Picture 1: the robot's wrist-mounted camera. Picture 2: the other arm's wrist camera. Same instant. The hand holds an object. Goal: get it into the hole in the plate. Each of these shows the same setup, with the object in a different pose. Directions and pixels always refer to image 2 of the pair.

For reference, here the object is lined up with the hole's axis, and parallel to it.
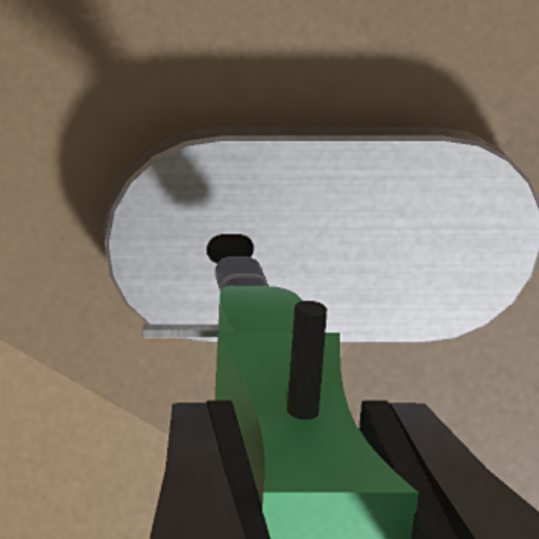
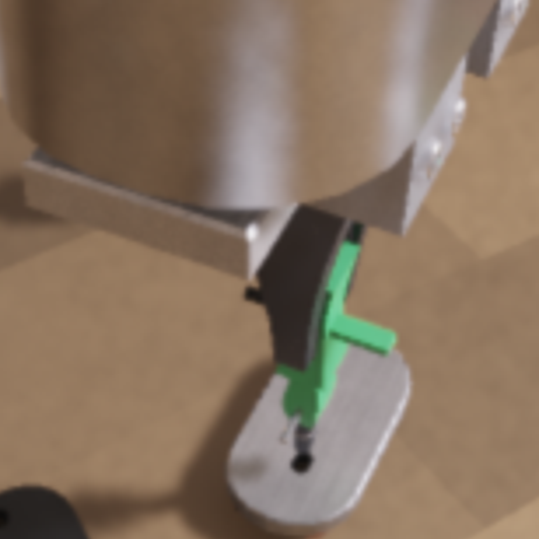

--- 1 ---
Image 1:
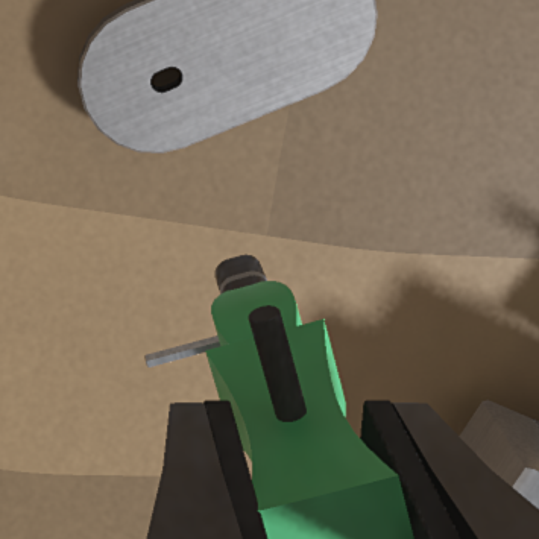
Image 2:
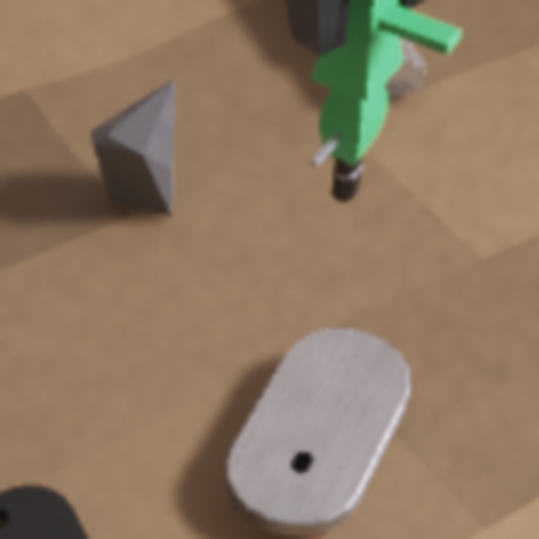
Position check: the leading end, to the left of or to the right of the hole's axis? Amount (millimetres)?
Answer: Right, 2.3 mm
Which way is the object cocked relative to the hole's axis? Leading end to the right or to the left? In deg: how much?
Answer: 0.0°
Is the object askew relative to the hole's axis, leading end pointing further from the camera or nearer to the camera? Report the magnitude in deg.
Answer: 0.0°
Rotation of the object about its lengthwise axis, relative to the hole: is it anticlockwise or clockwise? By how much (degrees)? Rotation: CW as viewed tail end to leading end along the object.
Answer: Clockwise, 6.6°
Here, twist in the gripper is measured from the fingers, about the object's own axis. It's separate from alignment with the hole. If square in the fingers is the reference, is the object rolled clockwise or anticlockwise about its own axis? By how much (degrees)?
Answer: Anticlockwise, 17.1°
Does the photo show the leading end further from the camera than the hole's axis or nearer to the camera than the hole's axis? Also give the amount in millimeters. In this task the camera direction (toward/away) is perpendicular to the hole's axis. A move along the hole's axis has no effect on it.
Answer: Nearer, 0.5 mm
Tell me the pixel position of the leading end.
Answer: x=345, y=191
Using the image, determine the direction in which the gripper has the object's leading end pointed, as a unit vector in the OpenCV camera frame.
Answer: [-0.02, 0.64, 0.77]

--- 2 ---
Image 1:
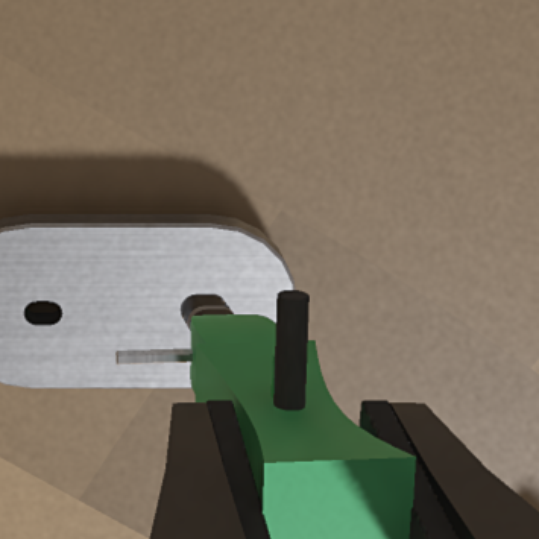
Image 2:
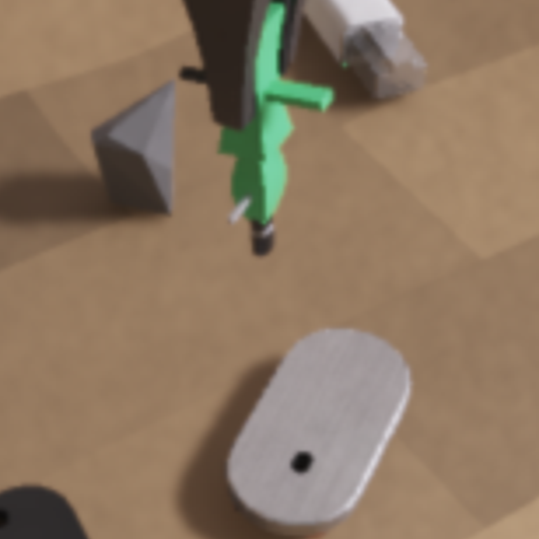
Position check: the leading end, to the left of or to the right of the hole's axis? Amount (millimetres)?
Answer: Left, 8.5 mm
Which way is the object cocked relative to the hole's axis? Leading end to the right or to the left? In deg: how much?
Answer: Right, 5.9°
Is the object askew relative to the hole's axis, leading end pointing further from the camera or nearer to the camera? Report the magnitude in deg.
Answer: Nearer, 7.0°
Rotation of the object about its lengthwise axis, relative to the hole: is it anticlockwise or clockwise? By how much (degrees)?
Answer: 0.0°
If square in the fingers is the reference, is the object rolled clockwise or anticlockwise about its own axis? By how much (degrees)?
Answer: Anticlockwise, 0.3°
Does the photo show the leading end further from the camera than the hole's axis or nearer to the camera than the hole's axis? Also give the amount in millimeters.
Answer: Further, 19.6 mm
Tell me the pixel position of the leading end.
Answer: x=263, y=248
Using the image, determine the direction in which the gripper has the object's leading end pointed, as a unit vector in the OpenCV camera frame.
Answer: [0.07, 0.73, 0.68]
